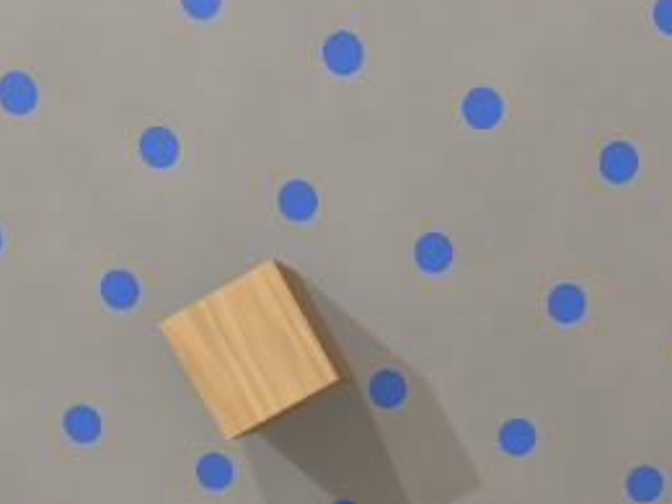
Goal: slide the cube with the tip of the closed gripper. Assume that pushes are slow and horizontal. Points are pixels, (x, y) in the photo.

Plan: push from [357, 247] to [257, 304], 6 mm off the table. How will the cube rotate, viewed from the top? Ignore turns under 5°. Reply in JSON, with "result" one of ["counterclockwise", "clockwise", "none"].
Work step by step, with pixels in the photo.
In the photo, it goes mostly left.
The center of mass is at [263, 352]. Projected to the push's height, it's at [272, 353].
The push's line passes above the center of mass.
Pushing left, above the center of mass, turns it counterclockwise.
Answer: {"result": "counterclockwise"}
